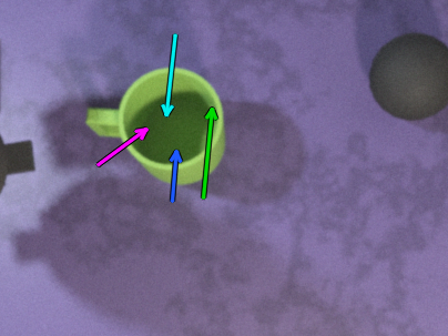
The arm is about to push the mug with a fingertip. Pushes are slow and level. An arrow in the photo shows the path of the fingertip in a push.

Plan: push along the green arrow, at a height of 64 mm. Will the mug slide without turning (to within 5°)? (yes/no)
no
